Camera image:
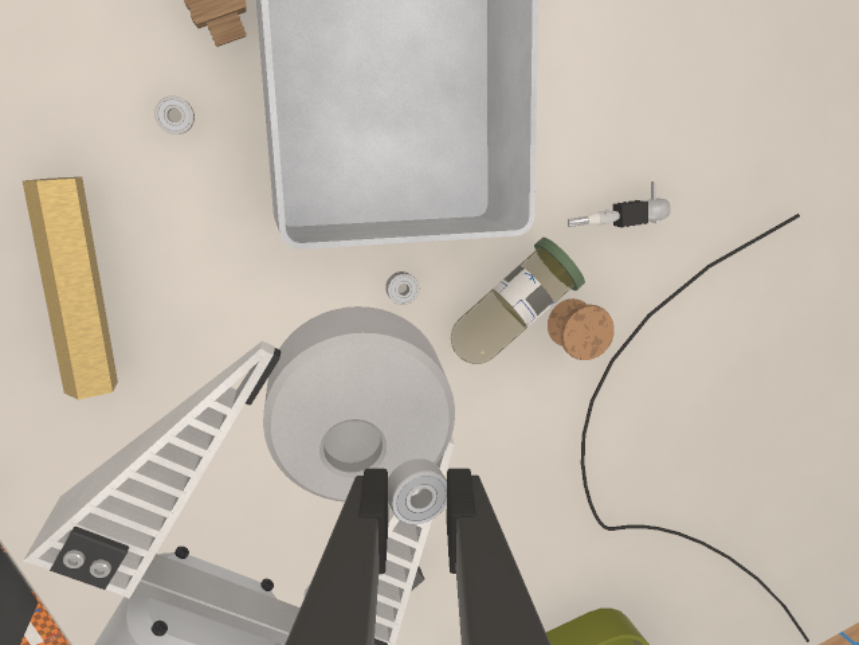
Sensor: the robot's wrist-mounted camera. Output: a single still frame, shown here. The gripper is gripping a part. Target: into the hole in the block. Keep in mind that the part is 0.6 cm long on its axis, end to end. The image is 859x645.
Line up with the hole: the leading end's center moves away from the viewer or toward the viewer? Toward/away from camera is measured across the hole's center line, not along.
Toward

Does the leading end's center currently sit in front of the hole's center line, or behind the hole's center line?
Behind

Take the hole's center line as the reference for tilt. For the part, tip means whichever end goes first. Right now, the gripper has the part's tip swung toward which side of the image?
Left

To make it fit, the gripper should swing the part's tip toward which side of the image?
Right
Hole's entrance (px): (353, 449)
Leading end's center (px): (414, 485)
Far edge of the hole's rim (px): (358, 473)
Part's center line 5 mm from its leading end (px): (419, 495)
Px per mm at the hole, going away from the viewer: 3.0
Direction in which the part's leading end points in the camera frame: [-0.33, -0.34, 0.88]
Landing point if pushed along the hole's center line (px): (405, 448)
